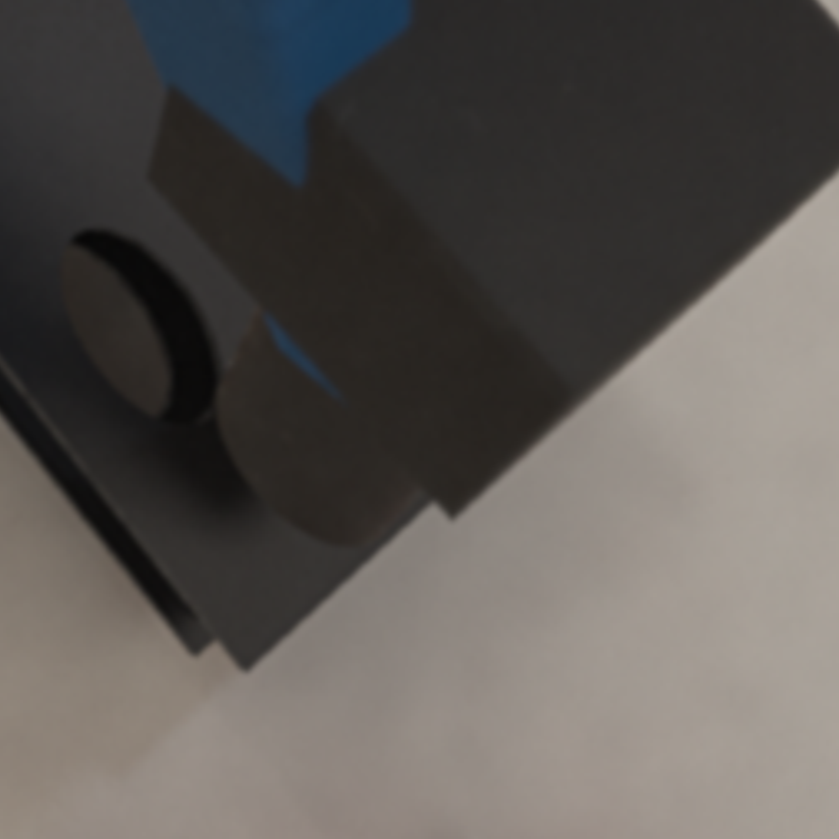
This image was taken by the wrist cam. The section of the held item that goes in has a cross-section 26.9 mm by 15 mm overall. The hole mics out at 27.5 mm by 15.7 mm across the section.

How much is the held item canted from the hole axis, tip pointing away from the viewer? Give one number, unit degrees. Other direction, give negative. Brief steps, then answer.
Tip at (301, 460)
50 mm back along its center line: (398, 311)
If it were straight, that would be at (510, 467)
The difference has a component of 88.2 px toward the viewer
At about 8.88 px/mm, that's 88.2 / 8.88 = 9.9 mm
Its back end leans asin(9.9 / 50) = 11° that way, so its tip points away from the viewer
Final answer: 11
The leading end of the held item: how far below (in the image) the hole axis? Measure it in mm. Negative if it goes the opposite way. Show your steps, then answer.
Tip at (301, 460), hole at (144, 328)
Gap along the axis ≈ 13.1 mm
Pushed straight in, it lands at (259, 458)
Its miss has a component of 135.0 px toward the bottom of the picture
Scale that way ≈ 8.03 px/mm
Offset = 135.0 / 8.03 = 16.8 mm
Final answer: 16.8
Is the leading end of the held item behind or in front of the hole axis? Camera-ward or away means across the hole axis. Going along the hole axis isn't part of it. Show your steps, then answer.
Tip at (301, 460), hole at (144, 328)
Gap along the axis ≈ 13.1 mm
Pushed straight in, it lands at (259, 458)
Its miss has a component of 106.2 px away from the viewer
Scale that way ≈ 7.4 px/mm
Offset = 106.2 / 7.4 = 14.4 mm
Final answer: Behind
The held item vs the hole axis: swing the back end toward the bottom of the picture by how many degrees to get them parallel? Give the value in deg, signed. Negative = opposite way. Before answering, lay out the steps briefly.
Tip at (301, 460)
50 mm back along its center line: (398, 311)
If it were straight, that would be at (510, 467)
The difference has a component of 160.7 px toward the top of the picture
At about 10.36 px/mm, that's 160.7 / 10.36 = 15.5 mm
Its back end leans asin(15.5 / 50) = 18° that way, so its tip points toward the bottom of the picture
Final answer: 18
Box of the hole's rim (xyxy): [60, 228, 223, 424]
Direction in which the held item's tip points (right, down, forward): [-0.26, 0.15, 0.95]
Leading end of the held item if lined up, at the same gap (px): (182, 323)
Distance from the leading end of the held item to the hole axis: 22.1 mm
